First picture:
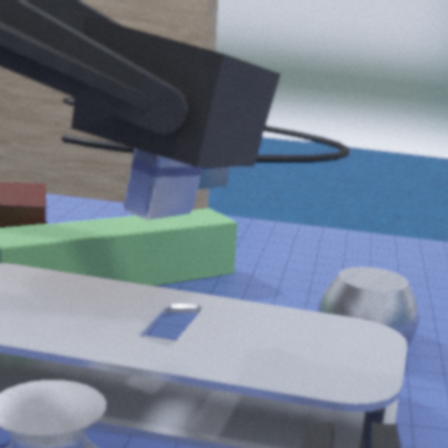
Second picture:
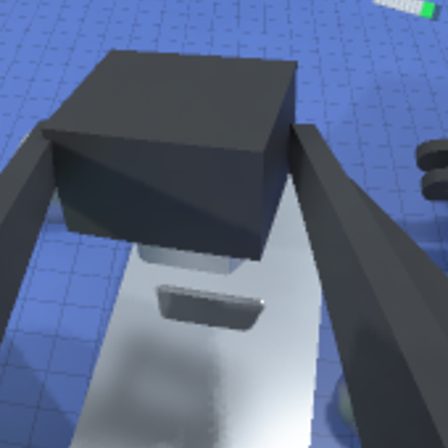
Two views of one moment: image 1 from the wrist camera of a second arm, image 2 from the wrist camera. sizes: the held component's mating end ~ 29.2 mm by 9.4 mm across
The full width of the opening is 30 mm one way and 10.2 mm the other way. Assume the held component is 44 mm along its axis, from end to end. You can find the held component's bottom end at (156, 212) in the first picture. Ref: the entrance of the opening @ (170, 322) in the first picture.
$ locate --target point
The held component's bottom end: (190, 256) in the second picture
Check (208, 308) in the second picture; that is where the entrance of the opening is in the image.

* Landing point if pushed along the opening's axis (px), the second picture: (184, 325)
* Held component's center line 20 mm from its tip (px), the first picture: (171, 139)
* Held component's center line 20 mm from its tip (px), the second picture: (184, 188)

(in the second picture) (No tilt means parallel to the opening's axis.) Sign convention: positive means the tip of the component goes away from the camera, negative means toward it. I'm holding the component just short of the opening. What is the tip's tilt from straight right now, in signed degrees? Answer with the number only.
-8.8

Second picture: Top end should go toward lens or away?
toward

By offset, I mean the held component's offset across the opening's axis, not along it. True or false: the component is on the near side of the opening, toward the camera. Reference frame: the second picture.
True

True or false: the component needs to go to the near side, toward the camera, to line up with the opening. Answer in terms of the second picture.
False

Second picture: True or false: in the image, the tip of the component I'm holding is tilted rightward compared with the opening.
True

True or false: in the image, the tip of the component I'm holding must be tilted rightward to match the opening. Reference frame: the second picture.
False
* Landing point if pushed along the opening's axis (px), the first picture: (153, 311)

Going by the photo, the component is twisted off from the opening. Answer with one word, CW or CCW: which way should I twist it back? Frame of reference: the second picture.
CCW

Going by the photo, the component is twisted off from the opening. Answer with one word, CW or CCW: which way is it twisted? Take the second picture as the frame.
CW
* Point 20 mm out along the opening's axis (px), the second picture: (214, 263)
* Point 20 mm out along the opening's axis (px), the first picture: (172, 254)
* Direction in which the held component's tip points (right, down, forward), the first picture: [-0.26, 0.92, 0.29]
